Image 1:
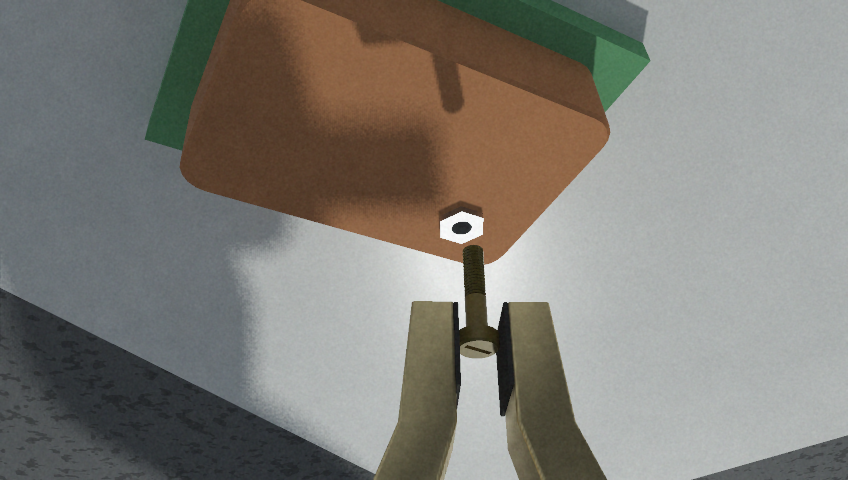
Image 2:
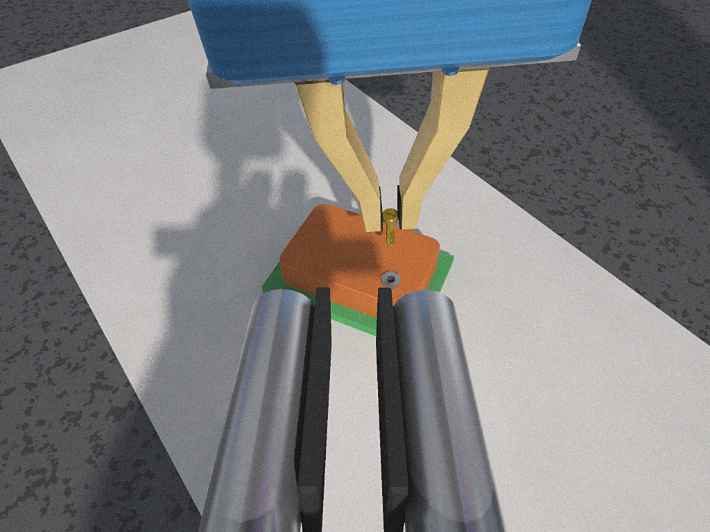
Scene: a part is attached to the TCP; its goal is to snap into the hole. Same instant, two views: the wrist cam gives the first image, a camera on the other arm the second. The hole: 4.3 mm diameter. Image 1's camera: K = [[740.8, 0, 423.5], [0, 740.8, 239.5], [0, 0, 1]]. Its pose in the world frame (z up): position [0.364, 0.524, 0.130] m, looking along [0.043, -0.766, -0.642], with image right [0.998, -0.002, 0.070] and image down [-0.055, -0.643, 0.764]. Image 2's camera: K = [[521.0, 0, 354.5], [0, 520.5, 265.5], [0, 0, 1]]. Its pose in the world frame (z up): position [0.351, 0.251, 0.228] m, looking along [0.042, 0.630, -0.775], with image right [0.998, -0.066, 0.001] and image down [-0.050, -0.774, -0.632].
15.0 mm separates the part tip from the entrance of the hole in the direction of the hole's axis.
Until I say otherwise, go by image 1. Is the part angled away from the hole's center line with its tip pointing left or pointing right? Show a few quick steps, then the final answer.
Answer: Tip at (472, 250)
20 mm back along its center line: (477, 346)
If it were straight, that would be at (486, 340)
The difference has a component of 8.8 px left
At about 5.84 px/mm, that's 8.8 / 5.84 = 1.5 mm
Its back end leans asin(1.5 / 20) = 4° that way, so its tip points right
=> right

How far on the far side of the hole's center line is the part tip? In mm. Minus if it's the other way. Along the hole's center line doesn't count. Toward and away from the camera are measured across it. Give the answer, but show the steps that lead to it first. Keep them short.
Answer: Image 1: tip at (472, 250), hole at (461, 228)
Image 2: tip at (390, 242), hole at (390, 279)
Let g be the gap along the axis, d the offset away from image 1's camera, and s the offset to the right in image 1
s ≈ 1.6 mm
In image 1 it looks 4.4 mm out along the axis: 0.76 g + 0.65 d = 4.4
In image 2 it looks 17.7 mm out along the axis: 0.61 g - 0.75 d + 0.24 s = 17.7
Solving: g = 15.1 mm, d = -10.8 mm
=> -10.8

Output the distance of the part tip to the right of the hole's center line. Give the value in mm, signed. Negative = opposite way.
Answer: 1.6
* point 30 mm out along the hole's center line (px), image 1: (478, 349)
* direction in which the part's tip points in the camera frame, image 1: [0.00, -0.82, 0.58]
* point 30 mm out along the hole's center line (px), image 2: (394, 237)
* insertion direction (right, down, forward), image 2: [0.00, 0.63, 0.78]
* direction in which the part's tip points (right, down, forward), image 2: [0.06, 0.56, 0.83]
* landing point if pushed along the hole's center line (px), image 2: (388, 262)
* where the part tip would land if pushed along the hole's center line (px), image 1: (464, 192)
